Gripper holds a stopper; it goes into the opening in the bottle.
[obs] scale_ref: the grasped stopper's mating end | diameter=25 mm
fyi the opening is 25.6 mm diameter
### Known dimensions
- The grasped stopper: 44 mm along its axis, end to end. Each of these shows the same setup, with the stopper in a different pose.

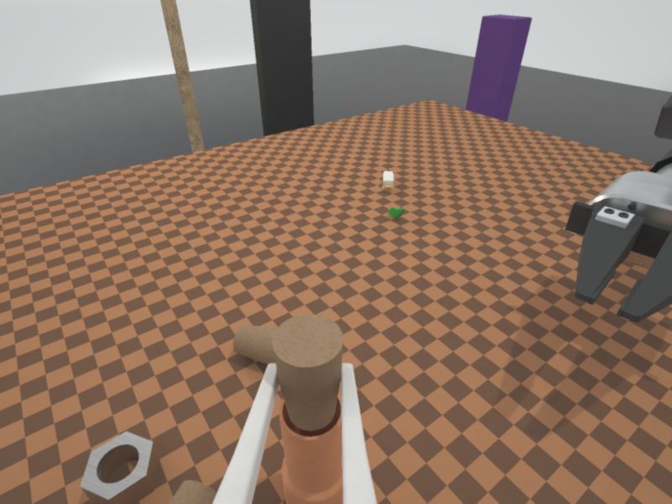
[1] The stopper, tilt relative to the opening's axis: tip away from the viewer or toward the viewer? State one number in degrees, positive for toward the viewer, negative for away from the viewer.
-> 0

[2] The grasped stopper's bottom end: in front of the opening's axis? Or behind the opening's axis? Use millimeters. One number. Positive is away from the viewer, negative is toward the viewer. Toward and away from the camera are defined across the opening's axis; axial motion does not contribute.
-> 0.0

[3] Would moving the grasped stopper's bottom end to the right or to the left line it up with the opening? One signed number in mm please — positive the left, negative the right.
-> 0.0

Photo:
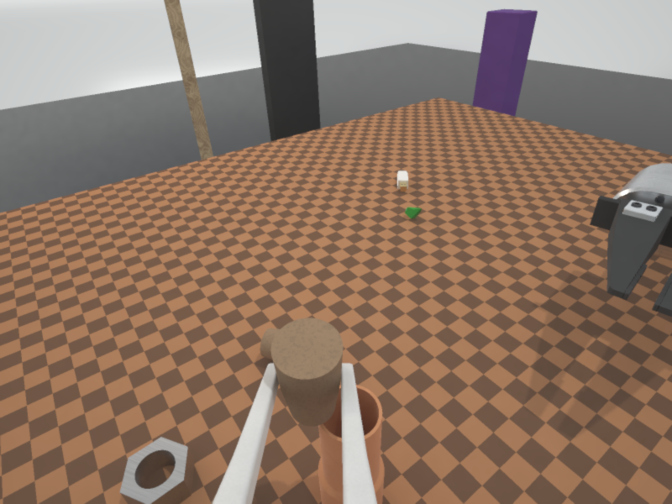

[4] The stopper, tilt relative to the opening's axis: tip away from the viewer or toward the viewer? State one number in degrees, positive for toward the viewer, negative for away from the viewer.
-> -8

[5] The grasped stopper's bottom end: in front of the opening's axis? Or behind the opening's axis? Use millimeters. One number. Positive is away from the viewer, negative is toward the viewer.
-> +4.3

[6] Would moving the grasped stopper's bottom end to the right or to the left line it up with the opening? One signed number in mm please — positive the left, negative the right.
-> -16.1

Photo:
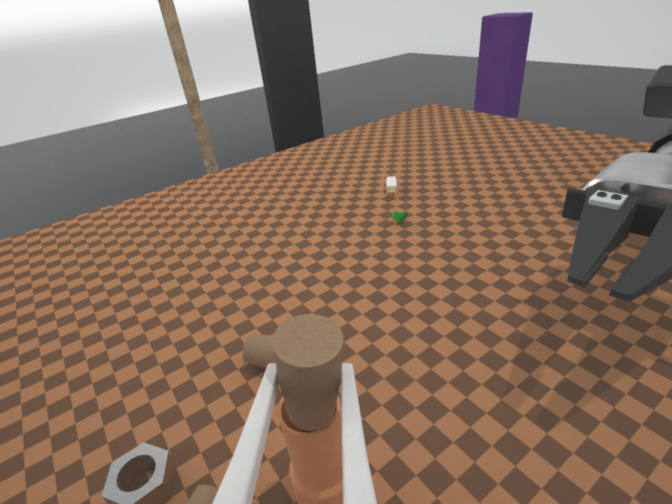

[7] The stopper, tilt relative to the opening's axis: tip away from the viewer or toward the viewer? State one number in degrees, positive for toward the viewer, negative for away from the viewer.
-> -3

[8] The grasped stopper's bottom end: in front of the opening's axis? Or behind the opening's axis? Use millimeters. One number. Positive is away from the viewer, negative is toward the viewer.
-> -4.9

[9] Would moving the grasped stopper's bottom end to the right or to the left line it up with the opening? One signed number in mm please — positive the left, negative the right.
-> +1.0

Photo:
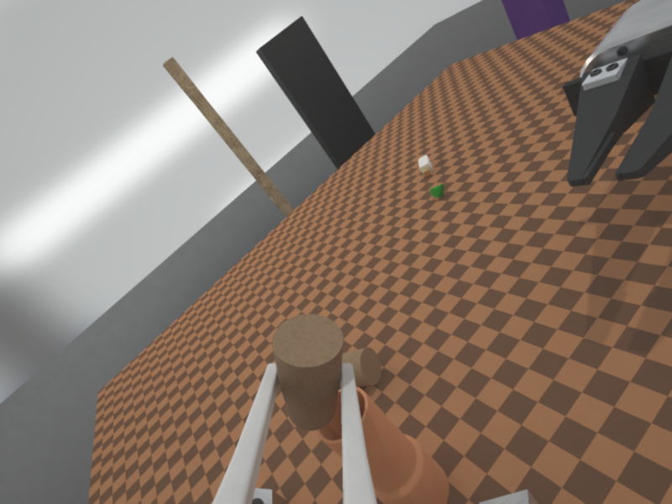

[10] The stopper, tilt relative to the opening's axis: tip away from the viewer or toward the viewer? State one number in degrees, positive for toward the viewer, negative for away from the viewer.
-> -26

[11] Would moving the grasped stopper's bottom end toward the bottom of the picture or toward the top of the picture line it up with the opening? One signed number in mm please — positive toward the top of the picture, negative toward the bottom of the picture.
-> +7.3

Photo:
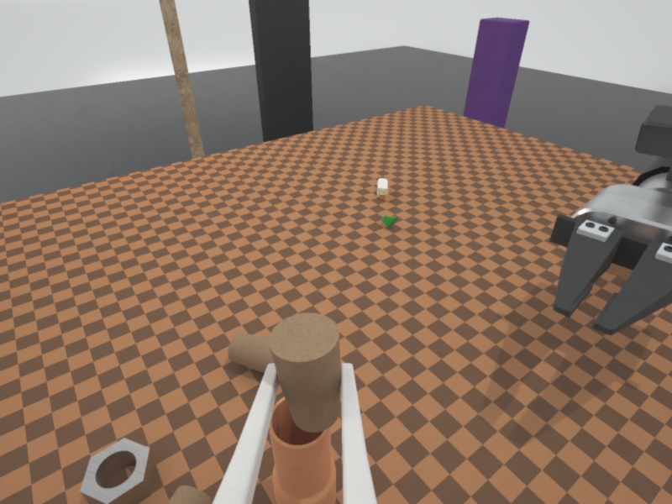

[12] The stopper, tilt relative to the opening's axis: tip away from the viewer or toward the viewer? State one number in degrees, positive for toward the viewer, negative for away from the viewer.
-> +4

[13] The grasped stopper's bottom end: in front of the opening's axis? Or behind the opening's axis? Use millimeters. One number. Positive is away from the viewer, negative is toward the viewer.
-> -5.4

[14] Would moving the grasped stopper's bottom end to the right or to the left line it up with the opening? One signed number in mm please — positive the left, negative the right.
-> +7.4

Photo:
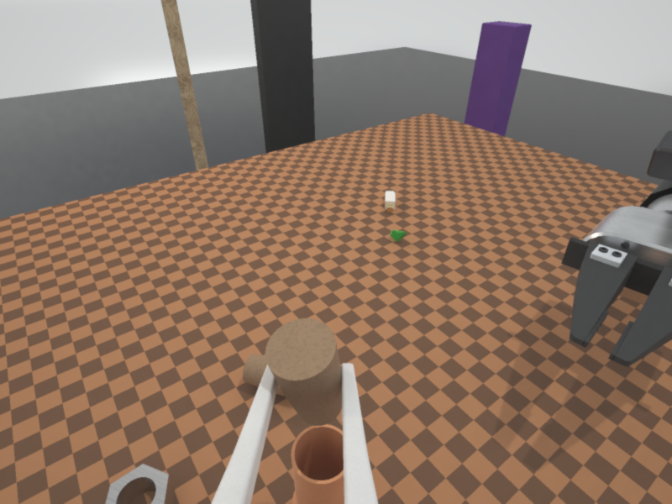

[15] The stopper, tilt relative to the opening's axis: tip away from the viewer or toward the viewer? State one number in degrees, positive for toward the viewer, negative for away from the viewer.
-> -8

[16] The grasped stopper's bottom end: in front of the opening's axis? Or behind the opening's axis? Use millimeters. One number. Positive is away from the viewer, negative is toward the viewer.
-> +7.6

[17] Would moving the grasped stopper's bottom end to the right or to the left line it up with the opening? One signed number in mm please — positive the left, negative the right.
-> -0.1

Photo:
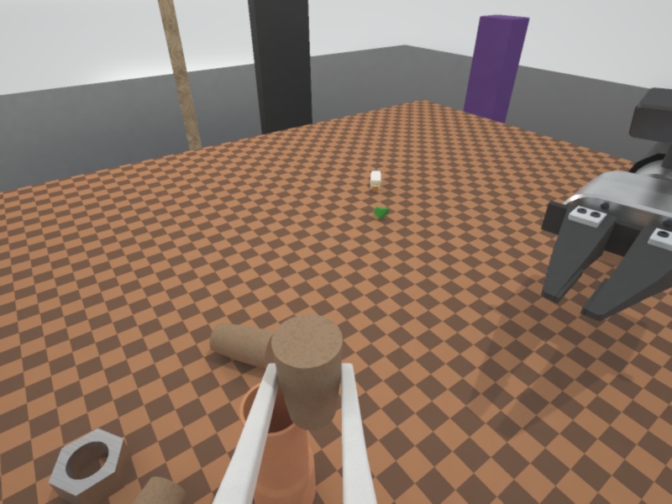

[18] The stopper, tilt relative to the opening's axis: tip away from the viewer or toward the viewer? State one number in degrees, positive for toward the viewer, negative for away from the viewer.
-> 0

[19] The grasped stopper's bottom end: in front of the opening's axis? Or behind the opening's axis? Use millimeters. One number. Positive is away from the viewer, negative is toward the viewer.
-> -4.5

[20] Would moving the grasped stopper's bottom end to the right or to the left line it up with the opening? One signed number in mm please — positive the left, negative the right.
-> +17.1

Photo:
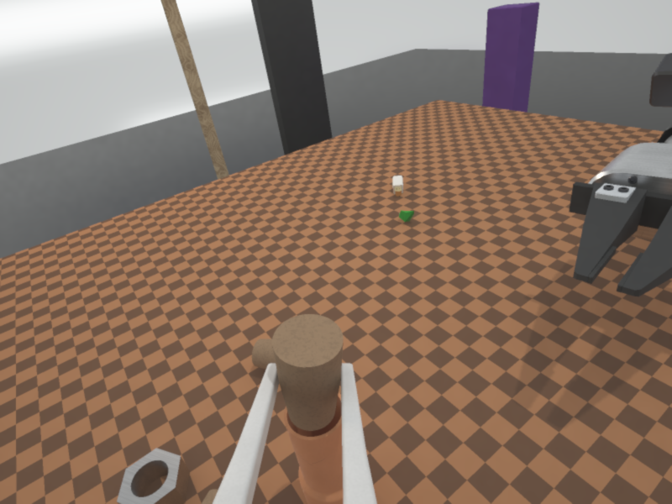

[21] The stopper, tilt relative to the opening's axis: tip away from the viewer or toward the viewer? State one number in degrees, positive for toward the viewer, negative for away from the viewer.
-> -4

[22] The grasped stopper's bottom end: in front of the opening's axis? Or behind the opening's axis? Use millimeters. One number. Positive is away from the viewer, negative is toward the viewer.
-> -4.2
